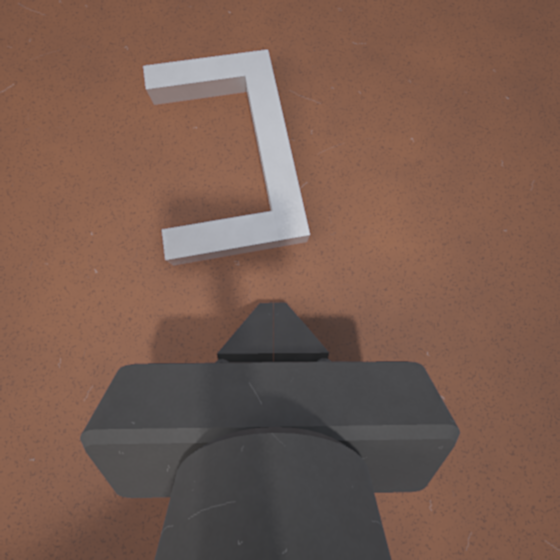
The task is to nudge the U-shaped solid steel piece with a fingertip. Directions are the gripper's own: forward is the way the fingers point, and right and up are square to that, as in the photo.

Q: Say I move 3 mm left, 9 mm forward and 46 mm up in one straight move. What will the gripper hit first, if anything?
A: Nothing

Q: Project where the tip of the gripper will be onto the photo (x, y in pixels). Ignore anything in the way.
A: (265, 214)

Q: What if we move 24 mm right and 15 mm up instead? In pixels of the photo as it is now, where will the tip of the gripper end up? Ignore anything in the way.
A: (323, 282)

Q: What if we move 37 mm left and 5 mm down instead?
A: (200, 315)
